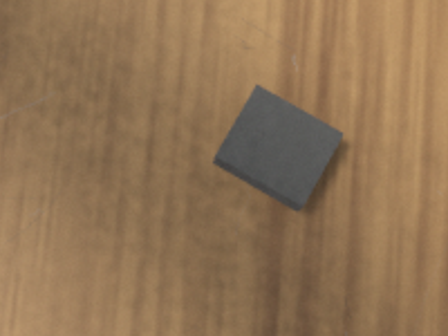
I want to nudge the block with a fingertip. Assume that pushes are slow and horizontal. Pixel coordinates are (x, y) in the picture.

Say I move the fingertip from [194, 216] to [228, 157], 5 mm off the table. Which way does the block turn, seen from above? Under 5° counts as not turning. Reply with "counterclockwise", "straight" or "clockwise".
clockwise
